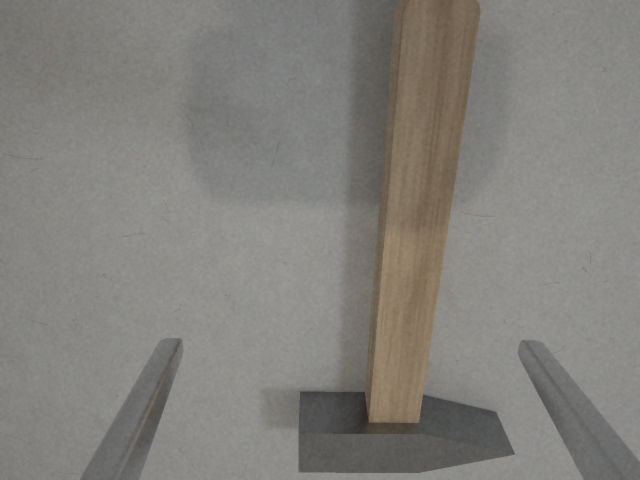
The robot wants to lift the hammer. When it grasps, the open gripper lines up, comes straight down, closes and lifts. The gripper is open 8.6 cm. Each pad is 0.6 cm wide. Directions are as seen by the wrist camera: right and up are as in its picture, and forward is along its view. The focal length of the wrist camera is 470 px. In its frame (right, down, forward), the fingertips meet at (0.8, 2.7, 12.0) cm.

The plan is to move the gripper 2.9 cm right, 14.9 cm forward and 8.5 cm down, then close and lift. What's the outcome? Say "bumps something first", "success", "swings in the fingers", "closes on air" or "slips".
bumps something first
